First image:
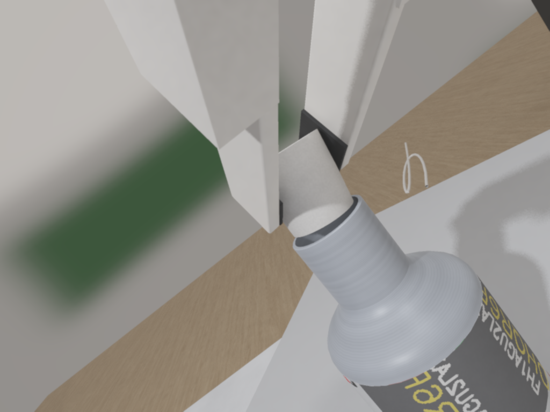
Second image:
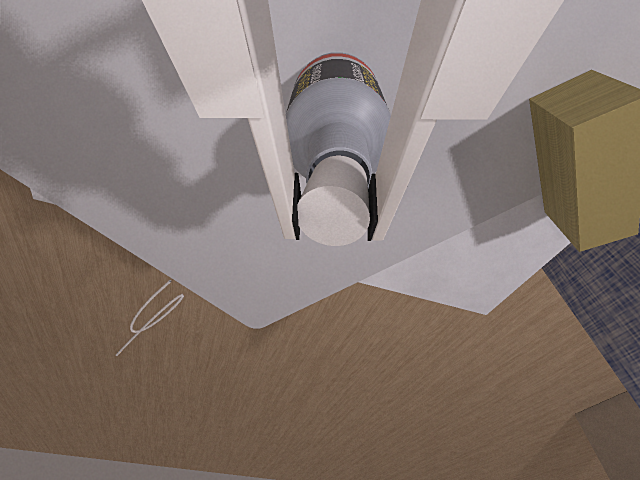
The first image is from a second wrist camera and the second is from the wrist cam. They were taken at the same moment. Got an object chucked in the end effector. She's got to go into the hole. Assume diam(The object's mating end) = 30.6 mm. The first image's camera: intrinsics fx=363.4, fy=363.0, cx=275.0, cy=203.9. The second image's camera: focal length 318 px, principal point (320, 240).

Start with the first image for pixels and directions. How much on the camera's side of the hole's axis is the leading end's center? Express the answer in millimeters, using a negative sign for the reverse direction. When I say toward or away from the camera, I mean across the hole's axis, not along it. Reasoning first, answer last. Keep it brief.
The first image: leading end at (322, 217), hole at (325, 221)
The second image: leading end at (339, 181), hole at (339, 179)
Let g be the gap along the axis, d the offset away from the first image's camera, and s the offset to the right in the first image
s ≈ -0.1 mm
In the first image it looks 1.7 mm out along the axis: 0.96 g + 0.28 d = 1.7
In the second image it looks 0.9 mm out along the axis: 0.5 g + 0.79 d - 0.35 s = 0.9
Solving: g = 1.8 mm, d = 0.0 mm
=> 0.0
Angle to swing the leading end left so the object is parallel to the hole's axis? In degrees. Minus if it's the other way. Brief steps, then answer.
Leading end at (322, 217)
30 mm back along its center line: (283, 154)
If it were straight, that would be at (276, 159)
The difference has a component of 8.4 px right
At about 2.56 px/mm, that's 8.4 / 2.56 = 3.3 mm
Its tail end leans asin(3.3 / 30) = 6° that way, so its leading end points left
=> -6
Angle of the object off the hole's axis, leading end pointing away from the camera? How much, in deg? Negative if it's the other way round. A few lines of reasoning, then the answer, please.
If it were straight, the object would be seen about 75° from end-on
It's seen about 77° from end-on
Its tail end leans 77 - 75 = 2° farther from the camera, so its leading end points closer to the camera
=> -2
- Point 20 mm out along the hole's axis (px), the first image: (295, 182)
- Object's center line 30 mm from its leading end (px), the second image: (332, 216)
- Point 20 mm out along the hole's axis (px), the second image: (339, 201)
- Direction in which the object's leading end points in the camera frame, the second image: [0.14, -0.65, 0.74]
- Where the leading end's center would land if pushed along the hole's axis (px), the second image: (339, 179)
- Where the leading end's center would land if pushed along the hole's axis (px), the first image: (325, 221)
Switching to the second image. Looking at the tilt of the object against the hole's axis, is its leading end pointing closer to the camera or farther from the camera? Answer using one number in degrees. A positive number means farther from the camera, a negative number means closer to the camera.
0
